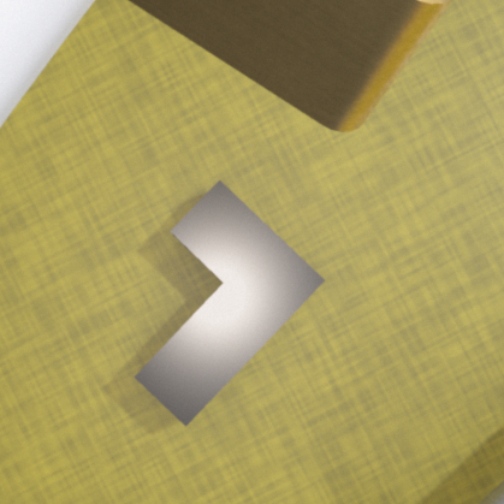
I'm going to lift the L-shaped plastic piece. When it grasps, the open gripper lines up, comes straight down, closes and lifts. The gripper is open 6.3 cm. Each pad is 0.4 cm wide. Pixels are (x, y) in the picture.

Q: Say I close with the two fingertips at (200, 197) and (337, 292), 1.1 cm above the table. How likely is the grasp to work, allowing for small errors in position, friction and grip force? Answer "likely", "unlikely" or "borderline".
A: borderline
